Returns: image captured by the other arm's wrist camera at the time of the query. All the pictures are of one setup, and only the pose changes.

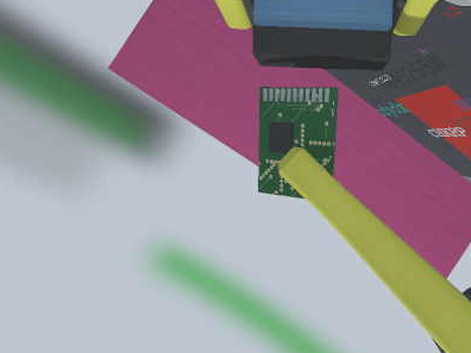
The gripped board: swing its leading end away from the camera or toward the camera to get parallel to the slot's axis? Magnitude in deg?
Away, 5.4°
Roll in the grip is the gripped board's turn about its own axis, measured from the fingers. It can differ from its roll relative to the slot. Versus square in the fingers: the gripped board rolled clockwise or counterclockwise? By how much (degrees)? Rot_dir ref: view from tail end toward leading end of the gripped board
Counterclockwise, 24.7°
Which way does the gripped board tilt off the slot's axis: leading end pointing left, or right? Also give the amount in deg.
Right, 0.5°

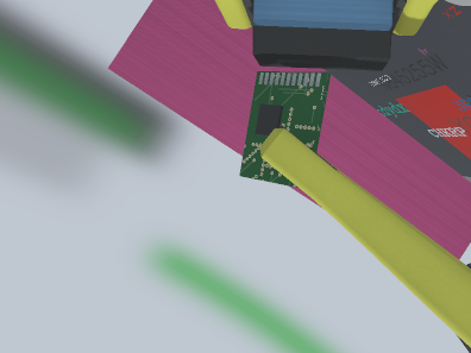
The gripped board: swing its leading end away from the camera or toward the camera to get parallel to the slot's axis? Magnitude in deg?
Toward, 2.8°
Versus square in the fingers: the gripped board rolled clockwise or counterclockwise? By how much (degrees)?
Counterclockwise, 31.3°
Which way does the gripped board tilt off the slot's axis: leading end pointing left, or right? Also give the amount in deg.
Right, 8.3°

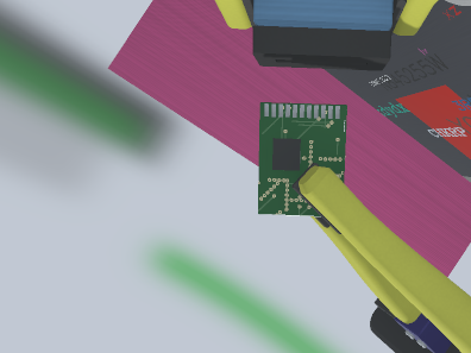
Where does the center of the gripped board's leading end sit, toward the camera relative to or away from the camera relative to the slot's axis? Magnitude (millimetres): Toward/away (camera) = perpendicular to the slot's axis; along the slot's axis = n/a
Toward, 2 mm
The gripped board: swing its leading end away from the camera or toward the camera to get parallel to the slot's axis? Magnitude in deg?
0.0°
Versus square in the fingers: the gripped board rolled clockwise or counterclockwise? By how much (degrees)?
Counterclockwise, 25.3°
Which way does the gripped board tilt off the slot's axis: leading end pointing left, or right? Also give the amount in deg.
0.0°

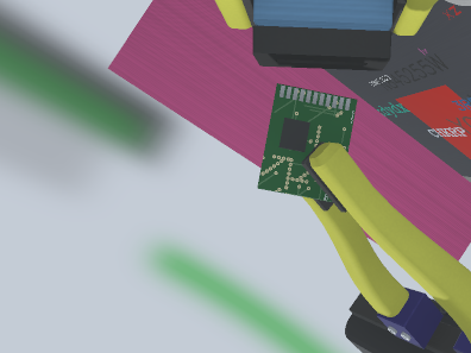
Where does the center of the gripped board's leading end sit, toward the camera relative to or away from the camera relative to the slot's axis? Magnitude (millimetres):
Away, 6 mm
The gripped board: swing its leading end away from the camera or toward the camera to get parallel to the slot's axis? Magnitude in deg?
Toward, 7.9°
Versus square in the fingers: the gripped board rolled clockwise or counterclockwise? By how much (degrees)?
Counterclockwise, 28.1°
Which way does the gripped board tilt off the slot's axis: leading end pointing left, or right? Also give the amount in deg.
Right, 8.3°

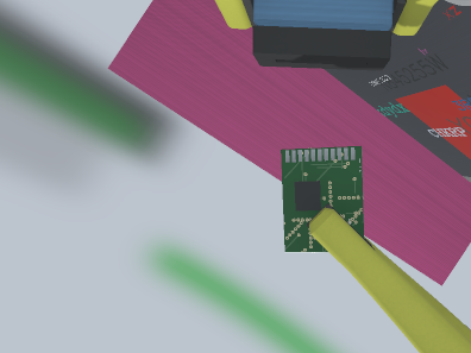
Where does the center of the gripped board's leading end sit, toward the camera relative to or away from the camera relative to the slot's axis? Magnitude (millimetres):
Away, 4 mm
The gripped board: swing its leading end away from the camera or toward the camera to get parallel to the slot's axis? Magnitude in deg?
Toward, 2.6°
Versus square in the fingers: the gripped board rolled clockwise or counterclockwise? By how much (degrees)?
Counterclockwise, 9.2°
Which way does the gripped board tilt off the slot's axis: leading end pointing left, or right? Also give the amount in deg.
Left, 3.9°

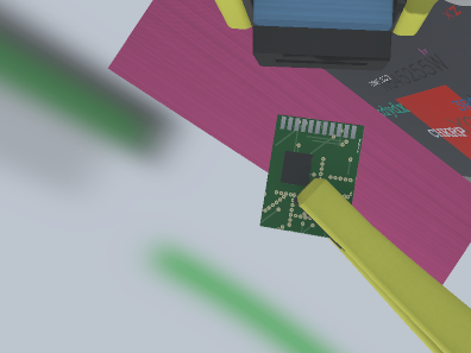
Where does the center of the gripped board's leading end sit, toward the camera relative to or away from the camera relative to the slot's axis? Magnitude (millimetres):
Toward, 4 mm
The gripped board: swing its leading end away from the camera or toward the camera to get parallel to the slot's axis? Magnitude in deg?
Toward, 5.5°
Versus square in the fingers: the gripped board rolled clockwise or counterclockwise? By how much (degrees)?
Counterclockwise, 15.5°
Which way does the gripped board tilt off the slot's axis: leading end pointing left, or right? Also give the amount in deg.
Right, 7.1°

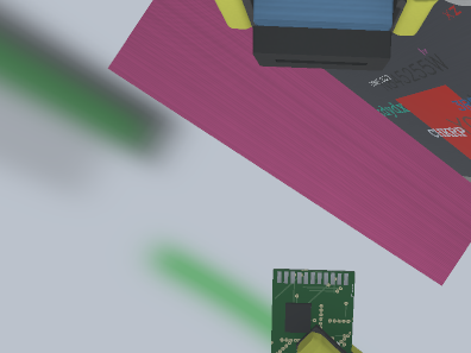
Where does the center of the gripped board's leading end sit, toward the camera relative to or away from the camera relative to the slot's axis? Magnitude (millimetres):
0 mm
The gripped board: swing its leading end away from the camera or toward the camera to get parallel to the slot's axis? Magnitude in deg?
0.0°
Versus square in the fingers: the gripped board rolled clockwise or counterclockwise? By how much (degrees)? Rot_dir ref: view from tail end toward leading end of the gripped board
0.0°
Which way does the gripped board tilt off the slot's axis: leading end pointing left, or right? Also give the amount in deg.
0.0°

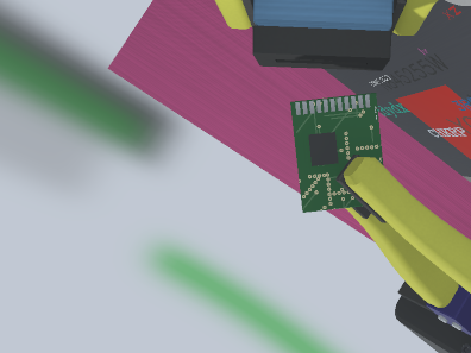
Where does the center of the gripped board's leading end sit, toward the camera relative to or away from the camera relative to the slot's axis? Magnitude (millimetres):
0 mm
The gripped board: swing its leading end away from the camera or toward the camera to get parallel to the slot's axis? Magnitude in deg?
Toward, 2.5°
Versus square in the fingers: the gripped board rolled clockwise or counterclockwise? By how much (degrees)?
Counterclockwise, 24.7°
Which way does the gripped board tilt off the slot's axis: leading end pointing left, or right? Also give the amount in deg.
Left, 8.3°
